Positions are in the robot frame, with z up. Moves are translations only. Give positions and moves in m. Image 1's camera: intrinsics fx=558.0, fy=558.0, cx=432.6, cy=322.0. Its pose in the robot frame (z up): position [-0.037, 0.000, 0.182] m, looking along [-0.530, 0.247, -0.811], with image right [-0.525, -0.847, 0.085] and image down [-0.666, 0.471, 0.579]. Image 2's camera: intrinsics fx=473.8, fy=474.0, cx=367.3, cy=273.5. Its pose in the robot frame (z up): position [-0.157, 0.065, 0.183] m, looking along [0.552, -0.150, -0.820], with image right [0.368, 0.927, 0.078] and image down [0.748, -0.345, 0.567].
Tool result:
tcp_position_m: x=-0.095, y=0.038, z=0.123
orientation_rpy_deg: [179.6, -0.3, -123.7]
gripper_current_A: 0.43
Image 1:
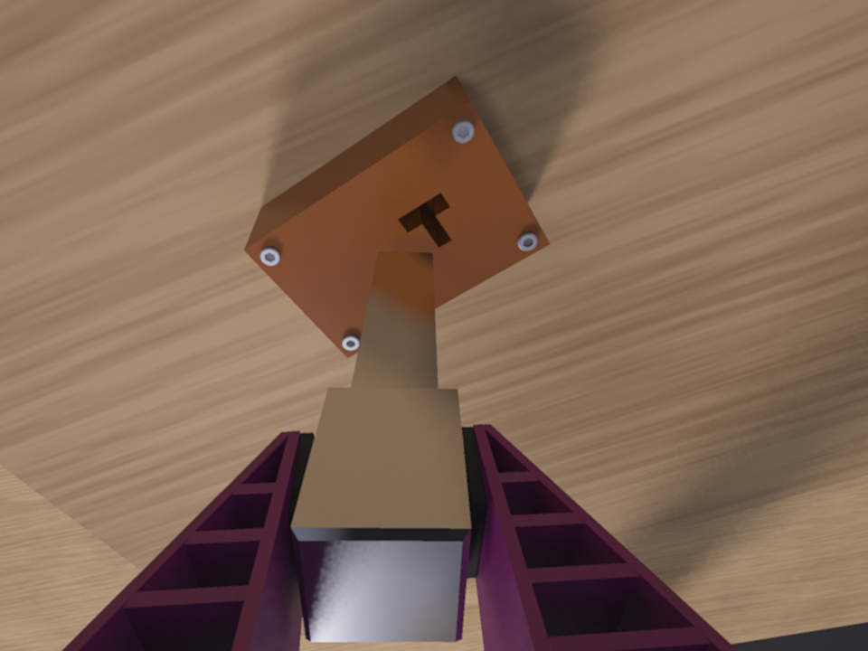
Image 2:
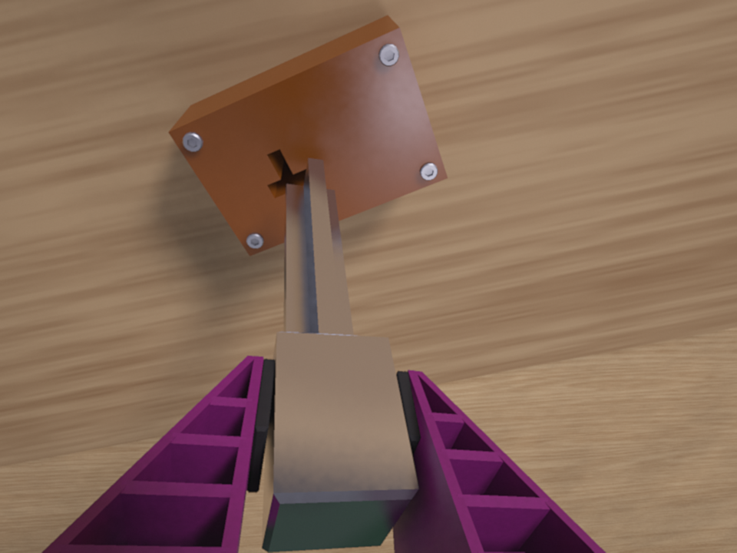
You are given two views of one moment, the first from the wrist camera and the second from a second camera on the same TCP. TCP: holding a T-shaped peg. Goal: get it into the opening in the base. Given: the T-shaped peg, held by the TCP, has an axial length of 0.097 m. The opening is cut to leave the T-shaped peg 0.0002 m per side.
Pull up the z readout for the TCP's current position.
0.123
